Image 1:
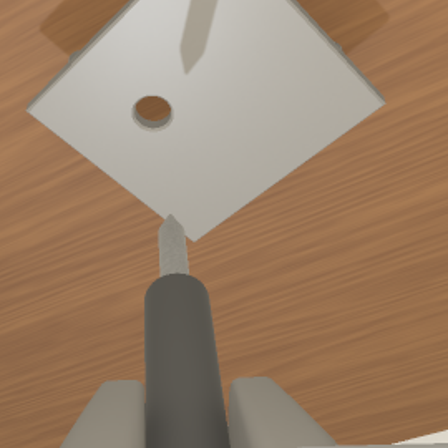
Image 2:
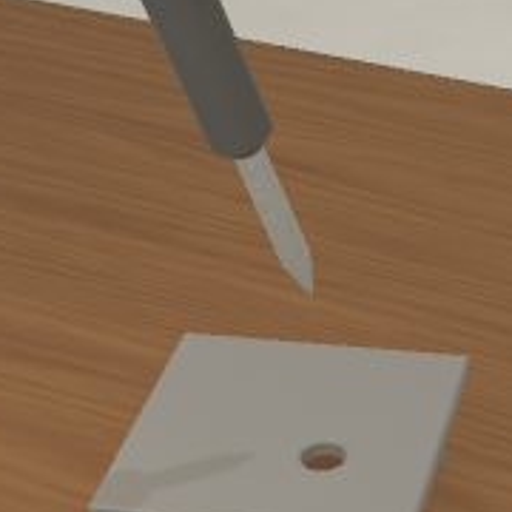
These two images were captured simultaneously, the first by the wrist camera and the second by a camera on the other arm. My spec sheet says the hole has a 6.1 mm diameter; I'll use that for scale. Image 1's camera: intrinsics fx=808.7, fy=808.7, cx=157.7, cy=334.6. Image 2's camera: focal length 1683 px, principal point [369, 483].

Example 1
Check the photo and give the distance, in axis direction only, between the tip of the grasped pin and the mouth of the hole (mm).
22.7
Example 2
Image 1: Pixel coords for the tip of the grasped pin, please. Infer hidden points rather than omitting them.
[170, 215]
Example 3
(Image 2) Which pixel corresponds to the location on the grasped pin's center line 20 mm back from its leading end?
[255, 166]
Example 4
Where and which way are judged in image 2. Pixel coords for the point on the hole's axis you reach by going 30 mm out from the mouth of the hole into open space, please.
[301, 264]
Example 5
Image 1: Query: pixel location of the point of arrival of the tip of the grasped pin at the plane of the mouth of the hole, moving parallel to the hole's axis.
[175, 128]
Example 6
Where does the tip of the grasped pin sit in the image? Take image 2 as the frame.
[311, 293]
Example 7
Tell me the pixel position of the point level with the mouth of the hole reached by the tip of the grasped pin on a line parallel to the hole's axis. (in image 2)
[326, 432]
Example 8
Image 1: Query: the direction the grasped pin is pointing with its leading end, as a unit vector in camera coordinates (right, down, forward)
[-0.02, -0.56, 0.83]
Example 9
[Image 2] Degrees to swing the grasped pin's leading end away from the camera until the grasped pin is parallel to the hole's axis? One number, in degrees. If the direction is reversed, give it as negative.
-3
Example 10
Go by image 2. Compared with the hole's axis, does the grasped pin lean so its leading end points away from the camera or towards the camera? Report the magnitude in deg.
3 degrees away
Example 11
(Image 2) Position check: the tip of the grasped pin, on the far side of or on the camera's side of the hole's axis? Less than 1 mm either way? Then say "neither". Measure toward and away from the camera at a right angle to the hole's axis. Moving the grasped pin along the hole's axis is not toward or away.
far side
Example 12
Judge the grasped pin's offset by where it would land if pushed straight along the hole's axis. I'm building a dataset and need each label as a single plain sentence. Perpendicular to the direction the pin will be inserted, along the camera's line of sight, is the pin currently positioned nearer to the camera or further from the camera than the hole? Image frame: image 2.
It is positioned further from the camera.
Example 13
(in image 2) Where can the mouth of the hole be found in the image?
[323, 454]
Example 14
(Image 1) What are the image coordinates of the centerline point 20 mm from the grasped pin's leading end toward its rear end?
[175, 283]
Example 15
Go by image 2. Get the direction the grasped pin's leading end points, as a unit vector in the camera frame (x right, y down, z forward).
[0.32, 0.68, 0.66]
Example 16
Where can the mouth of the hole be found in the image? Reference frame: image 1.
[152, 113]
